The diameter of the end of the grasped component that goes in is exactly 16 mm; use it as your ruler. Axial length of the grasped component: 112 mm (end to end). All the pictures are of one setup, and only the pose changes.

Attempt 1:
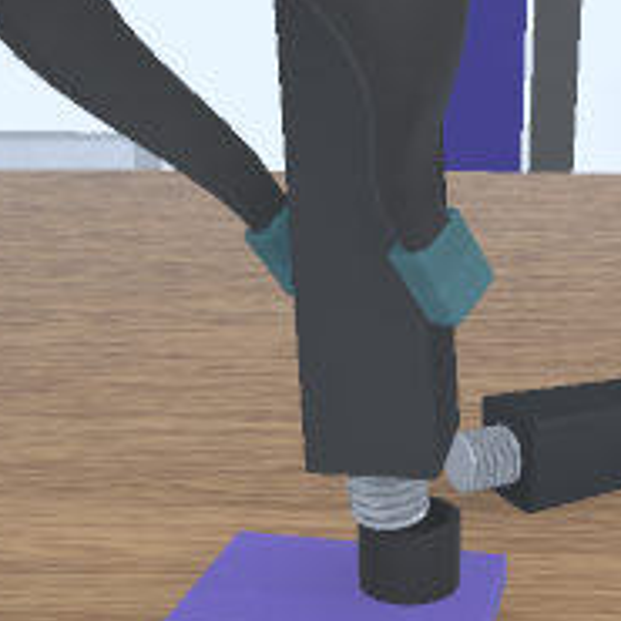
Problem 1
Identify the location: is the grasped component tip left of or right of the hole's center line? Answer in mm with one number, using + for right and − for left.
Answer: -3.9
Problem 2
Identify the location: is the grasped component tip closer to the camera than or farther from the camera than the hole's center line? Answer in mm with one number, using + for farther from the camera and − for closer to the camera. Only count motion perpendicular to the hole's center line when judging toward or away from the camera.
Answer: -3.9
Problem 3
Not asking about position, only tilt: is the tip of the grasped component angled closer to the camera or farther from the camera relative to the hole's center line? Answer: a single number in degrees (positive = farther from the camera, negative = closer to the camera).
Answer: 6
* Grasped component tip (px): [389, 510]
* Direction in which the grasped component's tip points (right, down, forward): [0.04, 0.88, 0.48]
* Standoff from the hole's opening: 2.5 mm

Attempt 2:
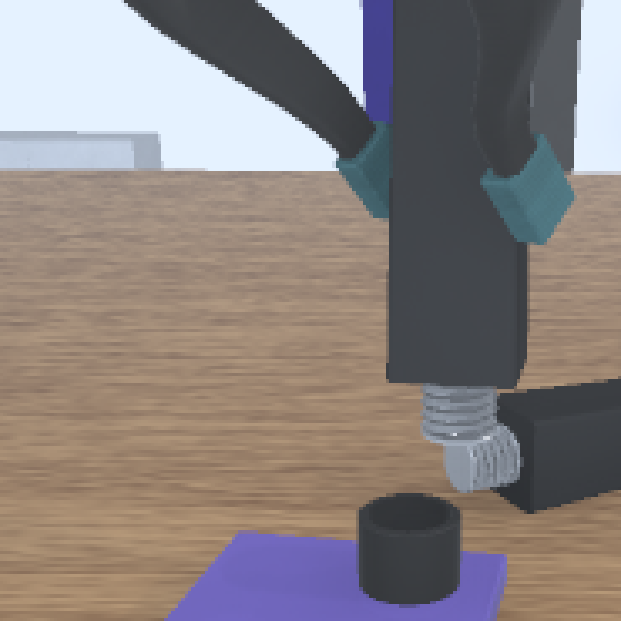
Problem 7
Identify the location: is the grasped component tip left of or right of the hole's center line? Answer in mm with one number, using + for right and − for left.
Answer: 10.0
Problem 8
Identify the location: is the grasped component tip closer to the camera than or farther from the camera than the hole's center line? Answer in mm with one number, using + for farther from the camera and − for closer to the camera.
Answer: 10.3
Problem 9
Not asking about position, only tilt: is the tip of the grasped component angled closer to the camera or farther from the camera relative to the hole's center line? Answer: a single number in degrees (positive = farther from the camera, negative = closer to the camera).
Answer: 0
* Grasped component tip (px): [458, 434]
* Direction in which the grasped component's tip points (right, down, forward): [0.00, 0.92, 0.38]
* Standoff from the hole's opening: 13.2 mm

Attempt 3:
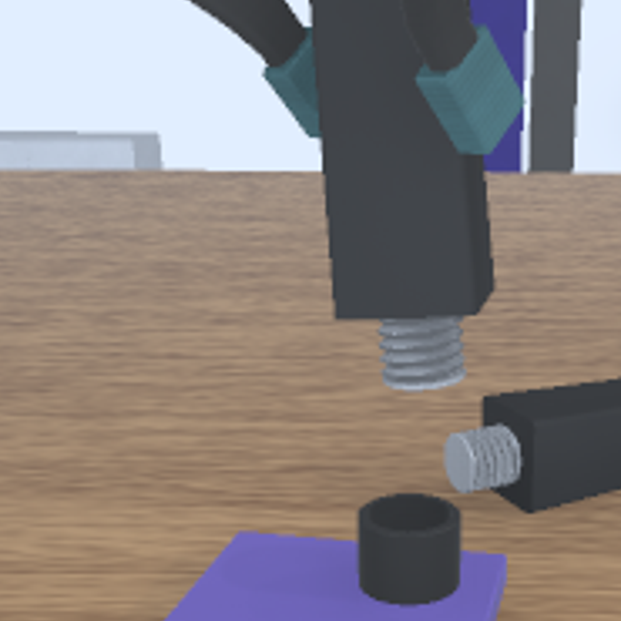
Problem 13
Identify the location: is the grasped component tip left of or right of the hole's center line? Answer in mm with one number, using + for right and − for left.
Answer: 3.0
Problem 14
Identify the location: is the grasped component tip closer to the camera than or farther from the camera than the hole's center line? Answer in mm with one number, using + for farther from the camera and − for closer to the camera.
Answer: -6.1
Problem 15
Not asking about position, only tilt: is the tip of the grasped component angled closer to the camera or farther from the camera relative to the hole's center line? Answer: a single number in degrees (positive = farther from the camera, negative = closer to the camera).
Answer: -2
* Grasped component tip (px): [424, 379]
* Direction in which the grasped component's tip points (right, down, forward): [0.08, 0.93, 0.35]
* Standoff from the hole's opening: 29.9 mm

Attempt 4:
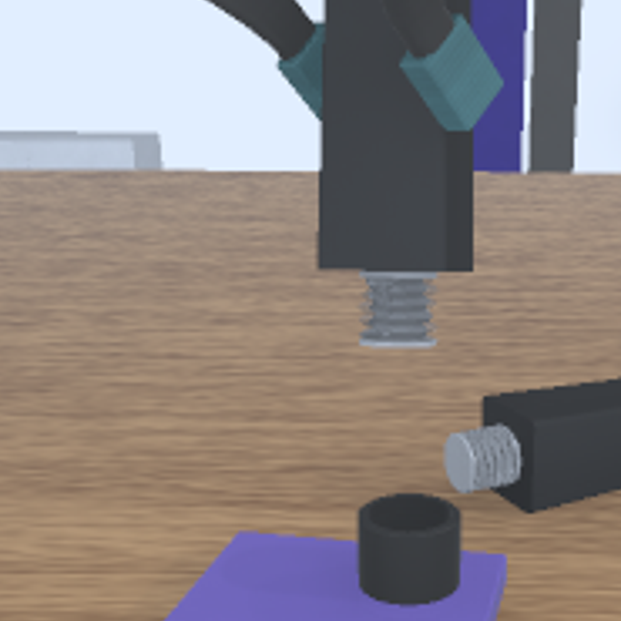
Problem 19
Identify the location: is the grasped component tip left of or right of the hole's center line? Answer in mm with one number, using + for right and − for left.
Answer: -2.0
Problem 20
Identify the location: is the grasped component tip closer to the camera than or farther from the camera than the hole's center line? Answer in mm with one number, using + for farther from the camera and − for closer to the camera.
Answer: 8.4
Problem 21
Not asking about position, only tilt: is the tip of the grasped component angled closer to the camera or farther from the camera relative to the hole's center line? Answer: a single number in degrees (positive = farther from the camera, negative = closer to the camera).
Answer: -11
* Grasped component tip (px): [397, 345]
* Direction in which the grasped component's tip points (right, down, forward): [-0.01, 0.98, 0.19]
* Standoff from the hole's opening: 32.5 mm

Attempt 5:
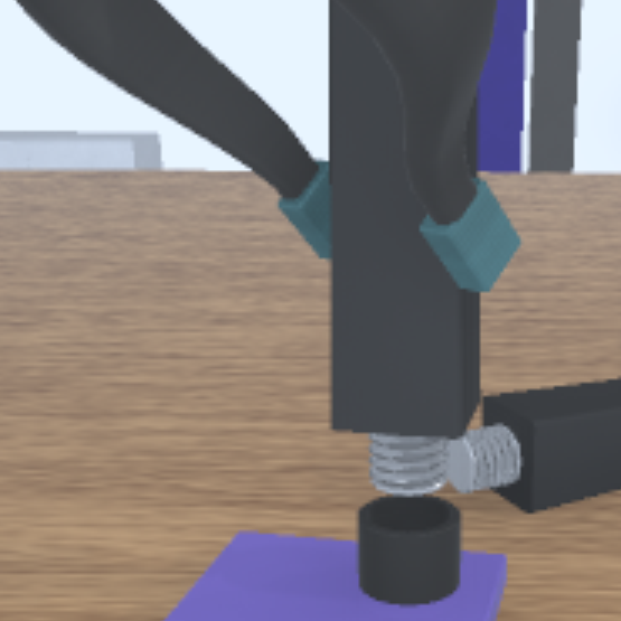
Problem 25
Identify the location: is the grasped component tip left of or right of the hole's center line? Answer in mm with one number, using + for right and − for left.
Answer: 0.0
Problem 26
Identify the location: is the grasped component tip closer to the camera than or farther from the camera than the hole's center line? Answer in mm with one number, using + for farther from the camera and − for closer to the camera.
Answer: 0.0
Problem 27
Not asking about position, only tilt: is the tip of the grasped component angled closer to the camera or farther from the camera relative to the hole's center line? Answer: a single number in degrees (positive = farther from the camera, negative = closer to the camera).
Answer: 0
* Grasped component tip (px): [408, 481]
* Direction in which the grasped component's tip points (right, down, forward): [0.00, 0.92, 0.38]
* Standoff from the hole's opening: 7.0 mm

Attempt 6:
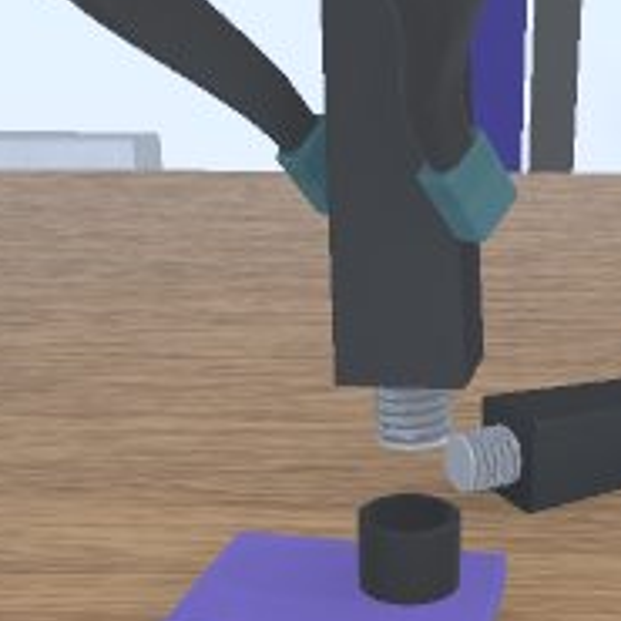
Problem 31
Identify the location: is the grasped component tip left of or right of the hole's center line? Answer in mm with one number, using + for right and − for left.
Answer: 1.3
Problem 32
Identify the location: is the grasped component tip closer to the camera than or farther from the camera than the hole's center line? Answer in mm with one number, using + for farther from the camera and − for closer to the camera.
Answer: 4.1
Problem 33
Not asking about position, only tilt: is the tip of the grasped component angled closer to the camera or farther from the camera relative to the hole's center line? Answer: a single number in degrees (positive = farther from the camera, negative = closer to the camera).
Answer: 0
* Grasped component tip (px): [415, 437]
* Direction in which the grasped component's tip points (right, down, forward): [0.03, 0.93, 0.37]
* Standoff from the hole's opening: 14.7 mm

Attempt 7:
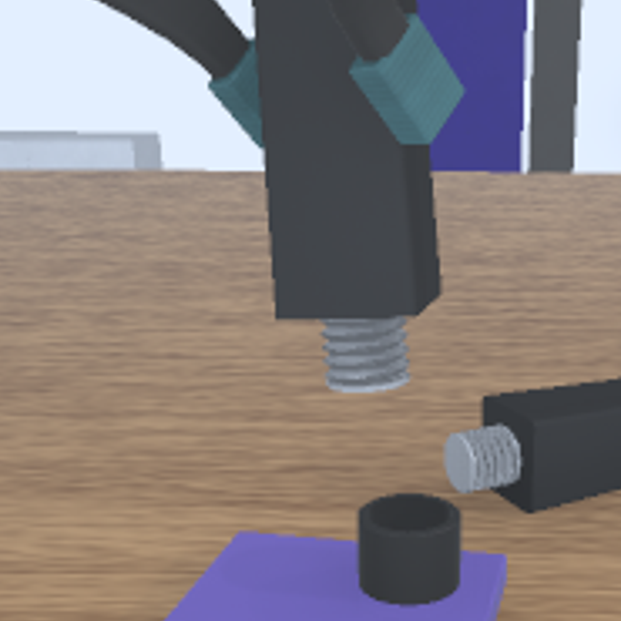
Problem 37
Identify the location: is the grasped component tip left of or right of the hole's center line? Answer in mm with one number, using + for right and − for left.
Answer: -7.5
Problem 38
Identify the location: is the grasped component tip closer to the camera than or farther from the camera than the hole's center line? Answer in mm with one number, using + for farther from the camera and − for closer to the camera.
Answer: -7.5
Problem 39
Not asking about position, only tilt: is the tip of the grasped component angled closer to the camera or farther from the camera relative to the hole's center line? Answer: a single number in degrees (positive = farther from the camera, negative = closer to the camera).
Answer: -4
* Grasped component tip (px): [368, 382]
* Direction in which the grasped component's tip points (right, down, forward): [0.06, 0.94, 0.33]
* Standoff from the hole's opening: 29.7 mm

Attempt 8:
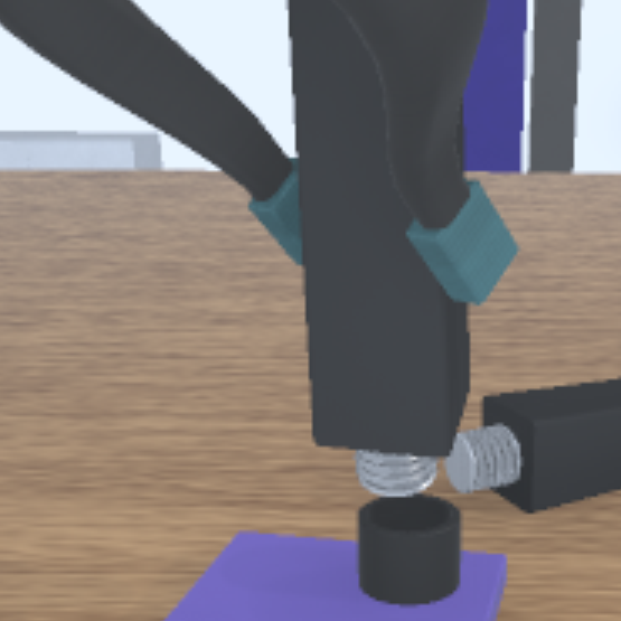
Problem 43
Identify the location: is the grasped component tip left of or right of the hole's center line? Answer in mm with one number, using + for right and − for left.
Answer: -2.3
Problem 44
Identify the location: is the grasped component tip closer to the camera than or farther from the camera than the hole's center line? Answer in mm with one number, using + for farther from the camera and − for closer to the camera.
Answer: -3.7
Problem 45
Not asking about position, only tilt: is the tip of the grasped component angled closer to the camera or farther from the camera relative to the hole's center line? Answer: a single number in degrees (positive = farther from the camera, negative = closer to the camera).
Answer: 15
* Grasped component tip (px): [396, 473]
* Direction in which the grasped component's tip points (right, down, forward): [0.01, 0.79, 0.61]
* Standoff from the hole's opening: 10.1 mm
